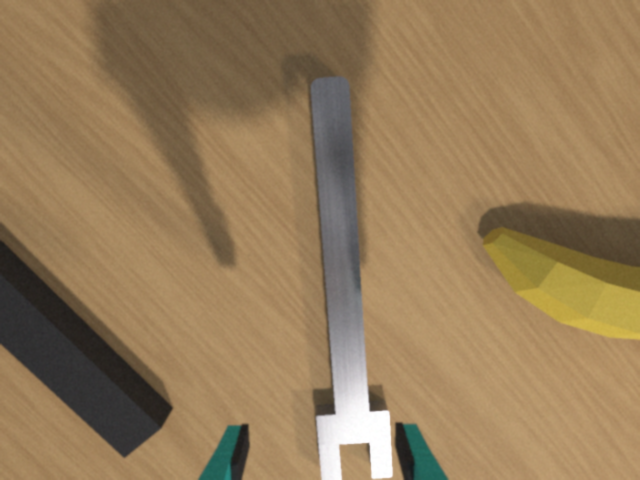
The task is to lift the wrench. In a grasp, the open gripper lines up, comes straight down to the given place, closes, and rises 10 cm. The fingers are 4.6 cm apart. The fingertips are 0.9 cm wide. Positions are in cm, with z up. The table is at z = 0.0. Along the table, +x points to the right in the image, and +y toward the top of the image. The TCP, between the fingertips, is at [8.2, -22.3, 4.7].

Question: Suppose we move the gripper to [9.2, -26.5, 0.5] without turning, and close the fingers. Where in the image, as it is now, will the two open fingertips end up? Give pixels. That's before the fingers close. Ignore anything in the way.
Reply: [292, 454] and [397, 453]

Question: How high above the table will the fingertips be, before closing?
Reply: 0.5 cm

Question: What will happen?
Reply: It's held firmly, and lifts cleanly.
